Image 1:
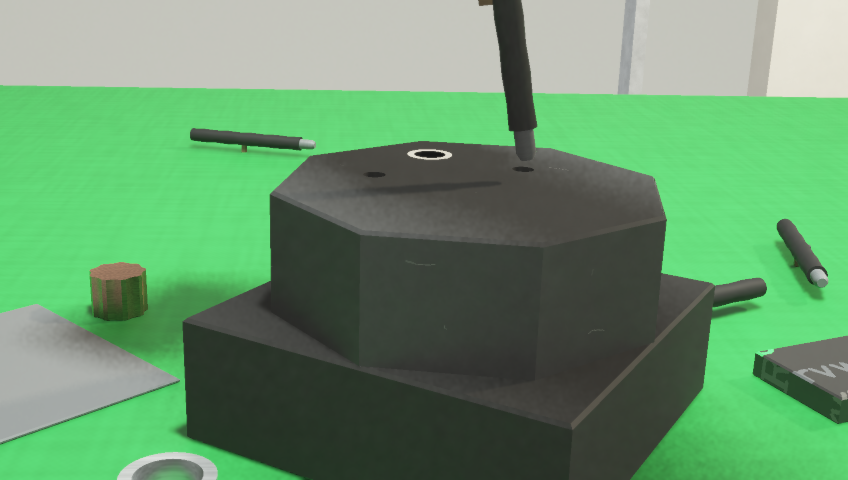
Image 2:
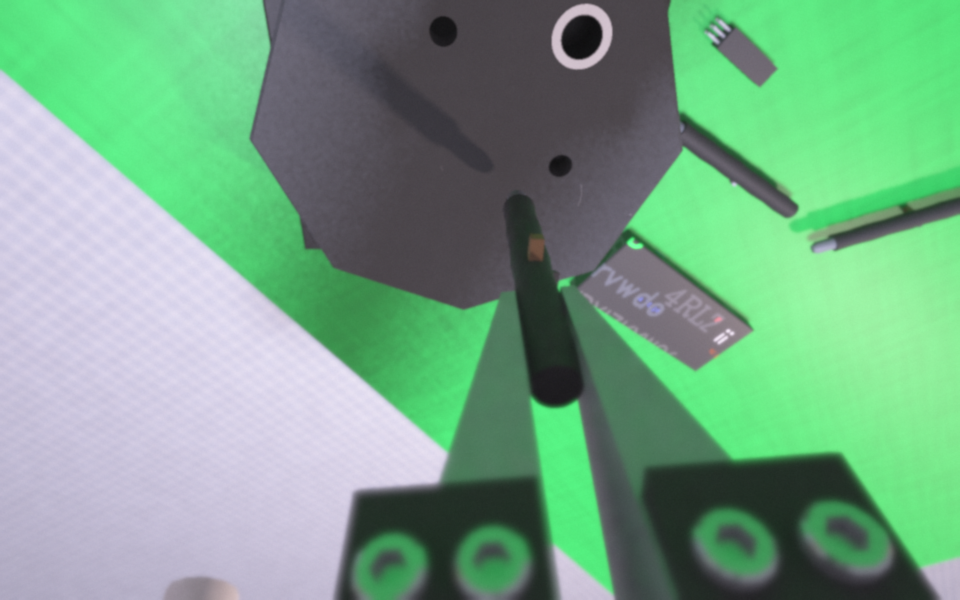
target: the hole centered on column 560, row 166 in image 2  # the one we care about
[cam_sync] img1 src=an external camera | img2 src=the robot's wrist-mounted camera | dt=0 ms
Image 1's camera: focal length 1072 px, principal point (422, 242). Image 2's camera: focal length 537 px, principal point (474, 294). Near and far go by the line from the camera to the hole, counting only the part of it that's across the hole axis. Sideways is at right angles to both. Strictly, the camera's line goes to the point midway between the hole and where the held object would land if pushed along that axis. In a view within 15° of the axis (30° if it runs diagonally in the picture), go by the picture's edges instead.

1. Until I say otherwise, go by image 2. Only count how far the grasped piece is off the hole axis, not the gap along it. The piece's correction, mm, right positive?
14.1 mm
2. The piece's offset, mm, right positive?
-14.1 mm
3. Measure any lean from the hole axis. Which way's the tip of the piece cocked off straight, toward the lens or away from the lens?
Away
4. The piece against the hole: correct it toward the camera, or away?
toward the camera
